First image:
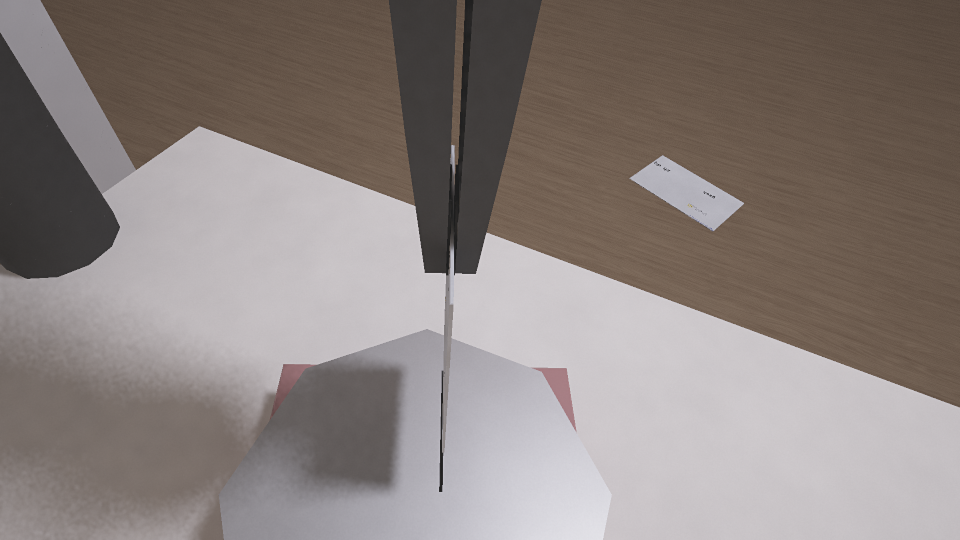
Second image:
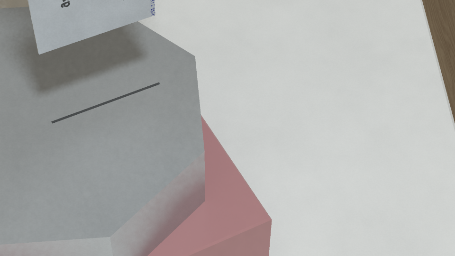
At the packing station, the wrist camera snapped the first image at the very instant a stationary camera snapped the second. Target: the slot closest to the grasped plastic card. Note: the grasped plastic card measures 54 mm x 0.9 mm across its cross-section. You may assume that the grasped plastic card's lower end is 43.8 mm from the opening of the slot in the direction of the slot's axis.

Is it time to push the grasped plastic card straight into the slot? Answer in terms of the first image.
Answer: Yes. It's lined up and straight, so push it straight in.
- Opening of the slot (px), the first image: (442, 426)
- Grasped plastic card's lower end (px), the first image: (444, 379)
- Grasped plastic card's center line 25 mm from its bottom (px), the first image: (446, 344)
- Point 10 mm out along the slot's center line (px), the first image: (442, 417)
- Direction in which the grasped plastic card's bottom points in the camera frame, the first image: [-0.06, 0.64, 0.76]
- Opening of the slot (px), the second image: (106, 102)
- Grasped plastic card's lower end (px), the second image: (97, 34)
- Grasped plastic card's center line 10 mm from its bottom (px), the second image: (95, 16)
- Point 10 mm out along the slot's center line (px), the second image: (104, 87)
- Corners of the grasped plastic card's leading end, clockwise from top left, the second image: (41, 52), (151, 15), (152, 16), (42, 53)
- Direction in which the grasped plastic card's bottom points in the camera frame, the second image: [-0.01, 0.65, 0.76]
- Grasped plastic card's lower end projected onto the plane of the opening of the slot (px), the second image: (106, 102)
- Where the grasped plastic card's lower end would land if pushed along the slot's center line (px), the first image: (442, 426)
